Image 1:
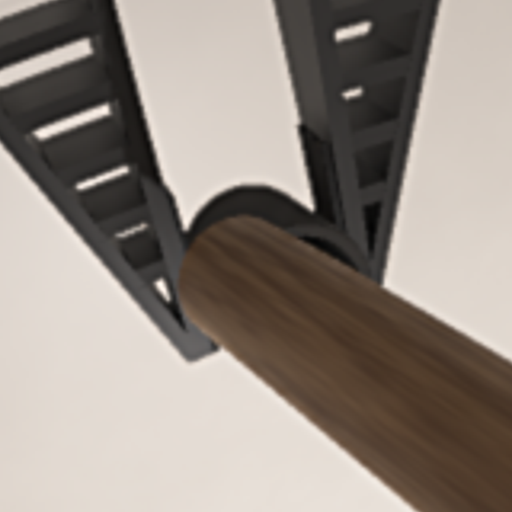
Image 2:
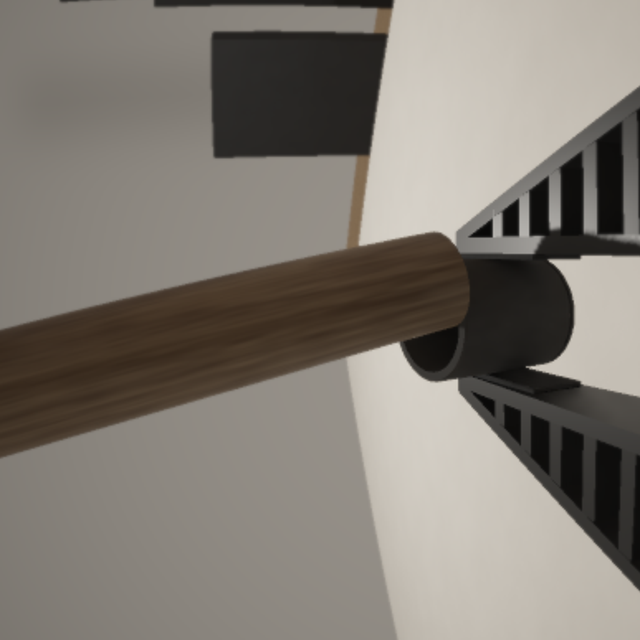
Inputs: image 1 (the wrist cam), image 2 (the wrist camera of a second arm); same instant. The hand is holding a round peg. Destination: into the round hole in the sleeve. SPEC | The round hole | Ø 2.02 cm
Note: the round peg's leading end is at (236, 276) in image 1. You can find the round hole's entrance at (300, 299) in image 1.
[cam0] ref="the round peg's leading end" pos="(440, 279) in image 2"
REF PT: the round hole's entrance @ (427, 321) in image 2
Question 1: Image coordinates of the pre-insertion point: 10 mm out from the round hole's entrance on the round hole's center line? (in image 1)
(321, 321)
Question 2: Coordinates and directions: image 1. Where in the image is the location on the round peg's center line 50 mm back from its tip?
(433, 414)
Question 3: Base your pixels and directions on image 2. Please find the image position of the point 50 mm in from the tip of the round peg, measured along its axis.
(177, 345)
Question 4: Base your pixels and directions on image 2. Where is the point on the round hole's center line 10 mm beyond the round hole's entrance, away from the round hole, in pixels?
(385, 326)
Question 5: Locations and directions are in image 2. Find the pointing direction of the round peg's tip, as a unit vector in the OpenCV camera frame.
[0.78, -0.23, 0.58]
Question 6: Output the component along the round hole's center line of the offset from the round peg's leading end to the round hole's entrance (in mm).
2.7 mm
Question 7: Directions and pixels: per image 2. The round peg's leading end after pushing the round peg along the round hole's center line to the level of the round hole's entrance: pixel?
(452, 278)
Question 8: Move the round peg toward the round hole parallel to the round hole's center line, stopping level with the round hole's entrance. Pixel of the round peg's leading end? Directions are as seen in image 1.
(231, 271)
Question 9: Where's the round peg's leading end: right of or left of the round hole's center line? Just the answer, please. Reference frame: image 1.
left
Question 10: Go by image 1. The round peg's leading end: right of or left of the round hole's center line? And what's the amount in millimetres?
left, 10.3 mm
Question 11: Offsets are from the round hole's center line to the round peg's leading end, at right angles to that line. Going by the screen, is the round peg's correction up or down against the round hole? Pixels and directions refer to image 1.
The correction is down on the screen.
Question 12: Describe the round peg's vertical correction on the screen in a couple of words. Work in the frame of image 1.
Move it down
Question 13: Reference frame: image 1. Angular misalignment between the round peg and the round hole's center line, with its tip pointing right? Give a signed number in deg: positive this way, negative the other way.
-10
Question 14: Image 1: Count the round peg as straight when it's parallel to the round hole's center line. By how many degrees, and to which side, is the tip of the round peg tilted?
10° to the left
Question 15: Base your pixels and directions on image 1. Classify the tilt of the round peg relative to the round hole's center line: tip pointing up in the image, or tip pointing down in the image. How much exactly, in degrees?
up, 2°
